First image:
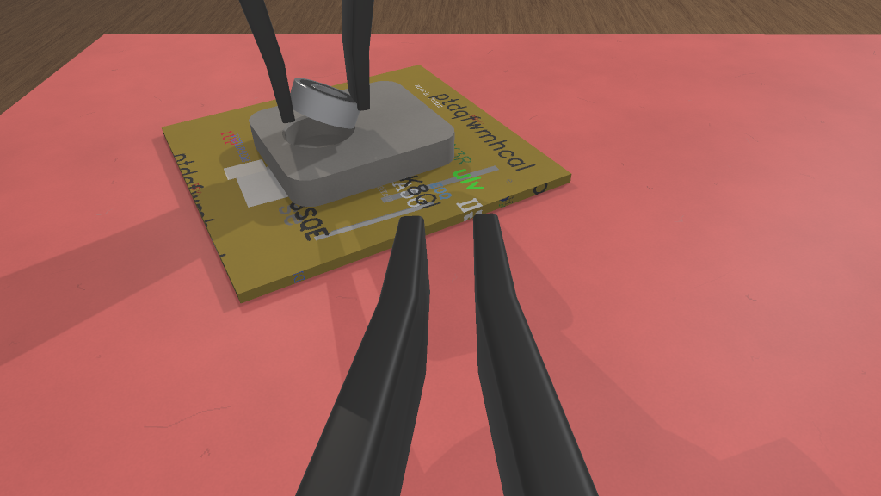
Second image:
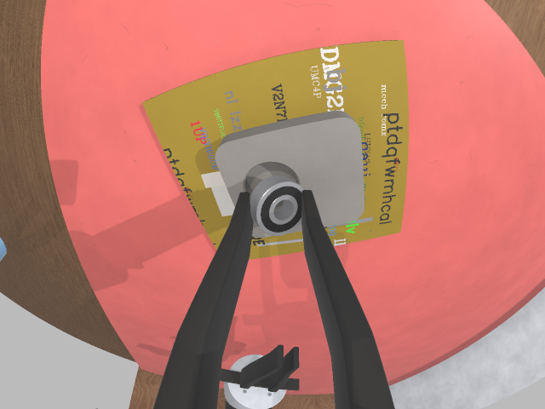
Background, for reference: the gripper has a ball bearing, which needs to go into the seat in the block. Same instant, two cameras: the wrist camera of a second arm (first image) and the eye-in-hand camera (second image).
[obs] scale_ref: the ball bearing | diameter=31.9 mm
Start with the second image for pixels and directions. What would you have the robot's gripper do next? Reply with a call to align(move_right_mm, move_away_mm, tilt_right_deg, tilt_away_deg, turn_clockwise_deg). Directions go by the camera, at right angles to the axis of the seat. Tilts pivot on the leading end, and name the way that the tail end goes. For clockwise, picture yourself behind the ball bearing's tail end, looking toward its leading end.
align(-2.1, -4.1, -26, 14, 0)
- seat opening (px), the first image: [318, 129]
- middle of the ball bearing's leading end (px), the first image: [321, 114]
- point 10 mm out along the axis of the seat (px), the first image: [315, 110]
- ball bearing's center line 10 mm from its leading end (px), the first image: [327, 94]
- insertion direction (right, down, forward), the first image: [0.01, 0.77, 0.64]
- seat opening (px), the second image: [271, 187]
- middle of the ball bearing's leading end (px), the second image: [274, 202]
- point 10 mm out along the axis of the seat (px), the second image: [271, 197]
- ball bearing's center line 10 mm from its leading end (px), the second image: [282, 208]
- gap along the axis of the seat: 9.3 mm
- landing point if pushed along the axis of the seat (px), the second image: [274, 192]
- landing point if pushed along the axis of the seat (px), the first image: [324, 133]
